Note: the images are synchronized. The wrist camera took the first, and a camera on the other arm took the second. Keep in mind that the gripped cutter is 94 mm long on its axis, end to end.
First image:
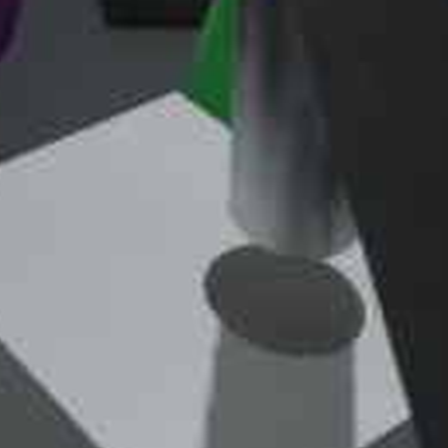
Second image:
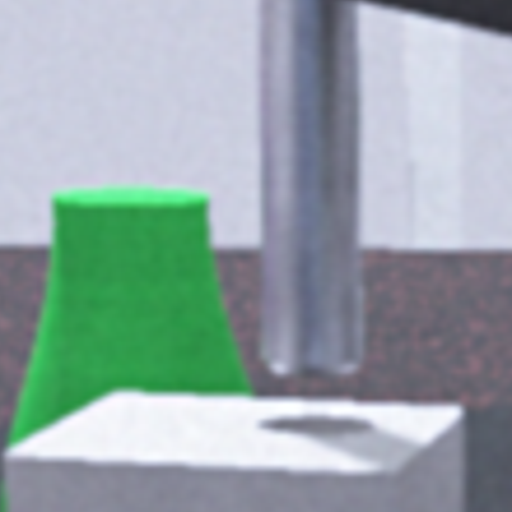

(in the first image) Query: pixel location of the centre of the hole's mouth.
[283, 297]
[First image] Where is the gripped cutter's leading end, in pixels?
[292, 226]
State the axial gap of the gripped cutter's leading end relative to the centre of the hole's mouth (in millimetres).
6.0 mm
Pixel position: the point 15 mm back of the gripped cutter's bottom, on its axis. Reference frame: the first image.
[300, 67]
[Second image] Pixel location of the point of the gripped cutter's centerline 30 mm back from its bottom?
[309, 92]
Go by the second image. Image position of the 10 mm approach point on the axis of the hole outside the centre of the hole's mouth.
[314, 334]
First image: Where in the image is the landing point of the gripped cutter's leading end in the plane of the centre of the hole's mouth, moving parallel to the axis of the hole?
[288, 288]
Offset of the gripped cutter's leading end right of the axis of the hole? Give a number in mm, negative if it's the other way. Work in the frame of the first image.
0.4
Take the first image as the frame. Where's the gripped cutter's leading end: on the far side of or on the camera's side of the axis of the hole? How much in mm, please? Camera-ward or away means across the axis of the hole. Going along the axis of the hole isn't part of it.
far side, 1.2 mm
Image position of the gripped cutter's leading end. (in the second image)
[313, 369]
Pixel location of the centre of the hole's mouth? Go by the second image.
[316, 424]
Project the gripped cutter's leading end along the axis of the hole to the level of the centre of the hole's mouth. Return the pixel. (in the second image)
[314, 422]
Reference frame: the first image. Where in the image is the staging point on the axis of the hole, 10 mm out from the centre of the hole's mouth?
[288, 192]
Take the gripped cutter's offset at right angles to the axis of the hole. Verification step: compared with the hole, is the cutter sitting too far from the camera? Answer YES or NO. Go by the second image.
YES
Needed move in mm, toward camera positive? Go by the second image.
1.3 mm
